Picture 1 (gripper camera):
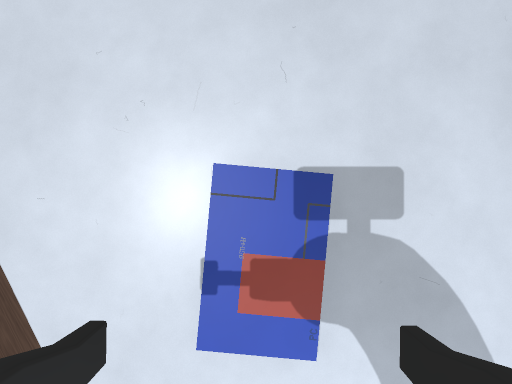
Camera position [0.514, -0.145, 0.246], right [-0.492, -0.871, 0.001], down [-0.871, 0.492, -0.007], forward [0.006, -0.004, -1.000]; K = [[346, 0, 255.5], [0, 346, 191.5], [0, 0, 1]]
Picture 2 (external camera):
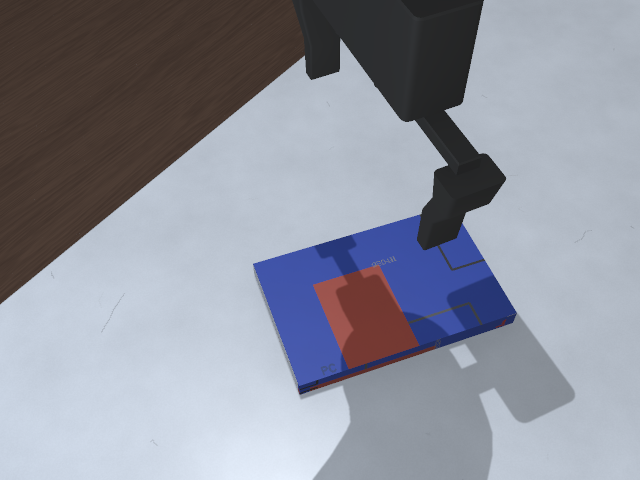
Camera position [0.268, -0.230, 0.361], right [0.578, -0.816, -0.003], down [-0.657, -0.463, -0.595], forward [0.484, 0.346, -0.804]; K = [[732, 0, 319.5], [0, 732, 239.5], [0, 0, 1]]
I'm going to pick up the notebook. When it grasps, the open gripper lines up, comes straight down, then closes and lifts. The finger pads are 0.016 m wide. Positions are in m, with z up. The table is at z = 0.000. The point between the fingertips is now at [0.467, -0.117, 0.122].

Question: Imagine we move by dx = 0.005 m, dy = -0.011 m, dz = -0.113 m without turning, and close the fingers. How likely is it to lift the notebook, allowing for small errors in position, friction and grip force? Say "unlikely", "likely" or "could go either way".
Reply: could go either way

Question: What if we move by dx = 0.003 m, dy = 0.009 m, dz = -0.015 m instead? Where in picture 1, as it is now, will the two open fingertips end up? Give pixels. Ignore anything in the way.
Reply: [98, 331] and [359, 335]
